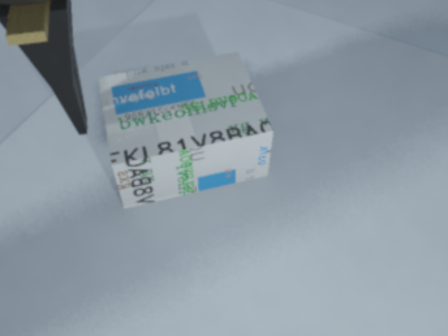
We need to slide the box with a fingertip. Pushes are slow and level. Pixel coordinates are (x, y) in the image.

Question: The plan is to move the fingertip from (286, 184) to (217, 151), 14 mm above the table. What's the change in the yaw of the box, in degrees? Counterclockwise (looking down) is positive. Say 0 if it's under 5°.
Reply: 19
